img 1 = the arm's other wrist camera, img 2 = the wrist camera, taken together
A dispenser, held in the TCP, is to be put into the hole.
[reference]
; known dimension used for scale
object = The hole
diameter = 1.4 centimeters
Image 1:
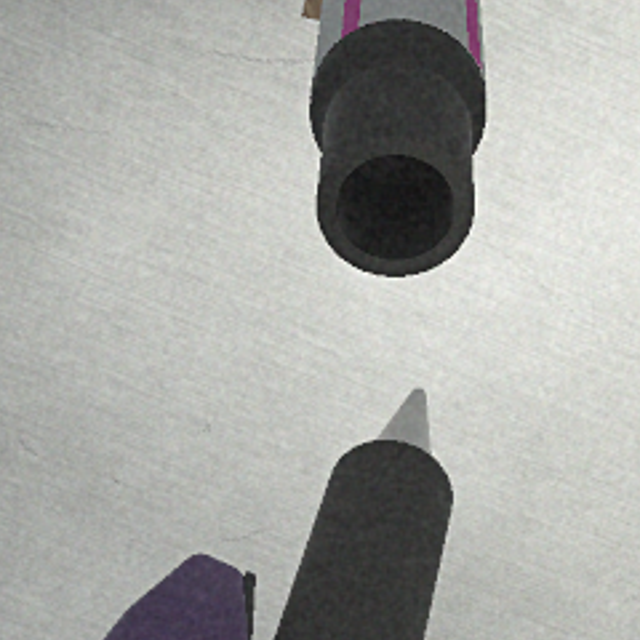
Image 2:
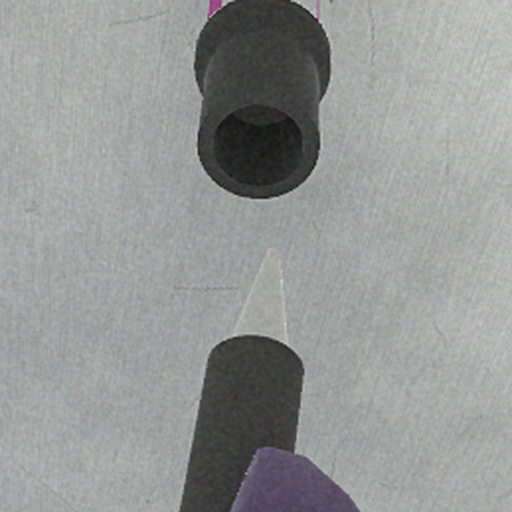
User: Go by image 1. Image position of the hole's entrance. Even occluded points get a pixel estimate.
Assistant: (395, 208)

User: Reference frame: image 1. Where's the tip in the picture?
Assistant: (418, 394)

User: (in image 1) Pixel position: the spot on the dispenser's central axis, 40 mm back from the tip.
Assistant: (355, 618)

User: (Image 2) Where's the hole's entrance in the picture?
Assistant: (258, 146)

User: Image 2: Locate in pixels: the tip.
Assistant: (273, 252)

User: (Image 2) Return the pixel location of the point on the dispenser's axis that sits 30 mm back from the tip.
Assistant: (245, 432)

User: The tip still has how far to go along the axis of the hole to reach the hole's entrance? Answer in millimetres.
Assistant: 33.1 mm

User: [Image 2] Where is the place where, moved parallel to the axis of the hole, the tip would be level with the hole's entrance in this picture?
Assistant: (277, 125)

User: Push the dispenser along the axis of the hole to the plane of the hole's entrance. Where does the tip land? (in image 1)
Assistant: (419, 235)

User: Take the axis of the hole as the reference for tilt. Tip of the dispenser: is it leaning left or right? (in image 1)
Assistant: Right.

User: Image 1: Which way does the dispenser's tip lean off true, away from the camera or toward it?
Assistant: Away

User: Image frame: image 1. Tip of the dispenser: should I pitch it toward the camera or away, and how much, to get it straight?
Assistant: Toward, 7°

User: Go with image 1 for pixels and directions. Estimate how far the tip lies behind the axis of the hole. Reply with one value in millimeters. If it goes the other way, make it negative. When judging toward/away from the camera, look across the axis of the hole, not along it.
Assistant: 3.6

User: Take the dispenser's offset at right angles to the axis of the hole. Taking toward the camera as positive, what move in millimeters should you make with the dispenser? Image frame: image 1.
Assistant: 3.6 mm

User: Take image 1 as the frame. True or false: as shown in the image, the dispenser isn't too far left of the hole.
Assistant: True

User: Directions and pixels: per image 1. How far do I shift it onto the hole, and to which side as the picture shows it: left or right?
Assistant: 2.9 mm to the left

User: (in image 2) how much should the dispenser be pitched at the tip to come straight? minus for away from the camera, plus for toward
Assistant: -9°

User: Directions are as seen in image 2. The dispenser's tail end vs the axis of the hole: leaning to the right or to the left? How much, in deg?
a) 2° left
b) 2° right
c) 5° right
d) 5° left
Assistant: d

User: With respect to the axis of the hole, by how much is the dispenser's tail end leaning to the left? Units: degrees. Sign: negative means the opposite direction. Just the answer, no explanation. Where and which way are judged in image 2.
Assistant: 5
